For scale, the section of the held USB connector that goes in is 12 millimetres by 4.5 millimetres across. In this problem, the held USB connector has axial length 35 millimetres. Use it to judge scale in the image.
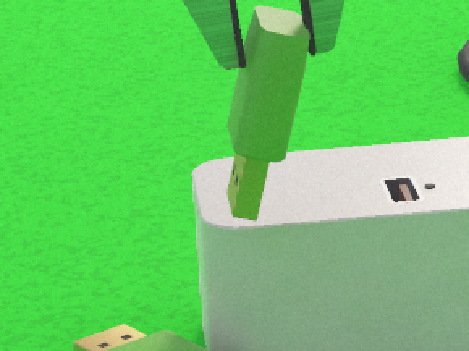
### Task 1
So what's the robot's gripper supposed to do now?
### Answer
Tilt the held USB connector's tail end 15° to the left, pivoting on its tip. Shift the held USB connector 29.3 mm to the right and 25.5 mm away from the viewer. Then push it straight in.
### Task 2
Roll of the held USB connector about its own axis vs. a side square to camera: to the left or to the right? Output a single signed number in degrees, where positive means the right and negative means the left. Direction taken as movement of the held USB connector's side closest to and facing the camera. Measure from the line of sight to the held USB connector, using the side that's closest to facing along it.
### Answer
9
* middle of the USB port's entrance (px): (401, 189)
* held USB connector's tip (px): (241, 207)
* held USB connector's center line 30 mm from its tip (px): (276, 46)
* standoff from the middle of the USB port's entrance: 7.6 mm
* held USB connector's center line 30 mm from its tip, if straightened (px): (231, 44)
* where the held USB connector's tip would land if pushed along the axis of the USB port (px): (243, 247)
